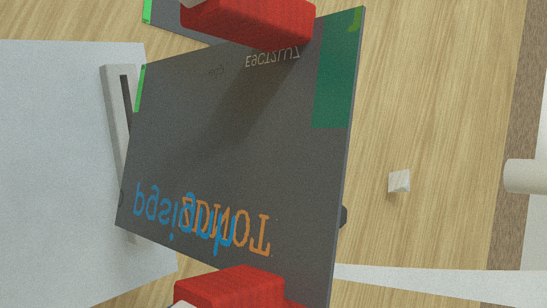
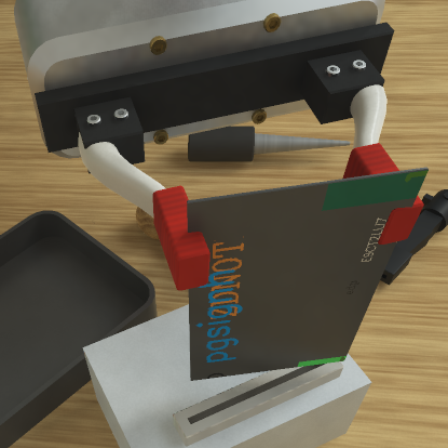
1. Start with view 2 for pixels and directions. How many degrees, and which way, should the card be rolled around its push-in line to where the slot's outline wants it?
19° counterclockwise.
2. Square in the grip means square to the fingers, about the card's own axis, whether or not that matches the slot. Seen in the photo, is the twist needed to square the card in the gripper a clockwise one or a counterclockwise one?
It's a counterclockwise twist.
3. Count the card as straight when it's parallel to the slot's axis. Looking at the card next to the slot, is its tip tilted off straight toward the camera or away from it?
Its tip is tilted off away from the camera.
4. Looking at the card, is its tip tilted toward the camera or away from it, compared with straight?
away
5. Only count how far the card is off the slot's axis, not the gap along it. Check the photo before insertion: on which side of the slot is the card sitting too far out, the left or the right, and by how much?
The right, 1.2 mm
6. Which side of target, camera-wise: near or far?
Far.
